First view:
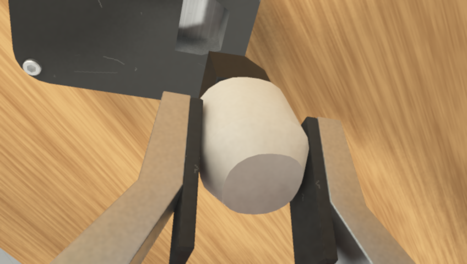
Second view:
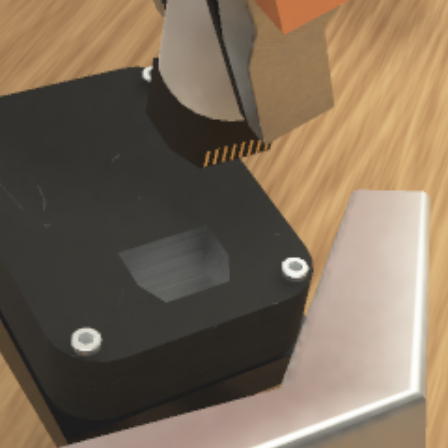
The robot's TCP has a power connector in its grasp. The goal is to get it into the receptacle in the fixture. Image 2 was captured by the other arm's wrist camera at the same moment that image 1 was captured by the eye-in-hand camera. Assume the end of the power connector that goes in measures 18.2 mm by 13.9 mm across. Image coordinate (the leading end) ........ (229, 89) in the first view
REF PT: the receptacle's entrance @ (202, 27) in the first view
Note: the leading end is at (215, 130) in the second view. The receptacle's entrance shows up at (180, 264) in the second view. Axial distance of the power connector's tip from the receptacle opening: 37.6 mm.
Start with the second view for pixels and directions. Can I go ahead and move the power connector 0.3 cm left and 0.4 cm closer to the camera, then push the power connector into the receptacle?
Not yet. That move goes the wrong way. Tilt the power connector's tail end 3° left and 3° farther from the camera, pivoting on its leading end. Move the power connector 0.3 cm left and 0.4 cm farther from the camera. Then guide it straight in.
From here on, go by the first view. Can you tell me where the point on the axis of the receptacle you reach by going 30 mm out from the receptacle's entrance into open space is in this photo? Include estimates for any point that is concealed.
(207, 73)
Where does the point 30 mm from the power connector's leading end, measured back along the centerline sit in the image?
(259, 177)
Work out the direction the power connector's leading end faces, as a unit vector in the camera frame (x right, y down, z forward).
[-0.19, -0.60, 0.78]
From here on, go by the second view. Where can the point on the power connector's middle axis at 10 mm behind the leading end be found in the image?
(224, 85)
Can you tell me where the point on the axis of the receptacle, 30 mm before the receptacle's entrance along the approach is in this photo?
(193, 146)
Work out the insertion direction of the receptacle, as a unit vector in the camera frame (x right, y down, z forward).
[-0.19, 0.64, 0.74]
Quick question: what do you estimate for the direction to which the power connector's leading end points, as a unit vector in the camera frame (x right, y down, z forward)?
[-0.25, 0.59, 0.77]
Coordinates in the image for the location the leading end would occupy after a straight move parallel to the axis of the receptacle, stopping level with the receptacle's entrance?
(196, 281)
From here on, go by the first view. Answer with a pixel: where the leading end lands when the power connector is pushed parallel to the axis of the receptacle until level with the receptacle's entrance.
(218, 27)
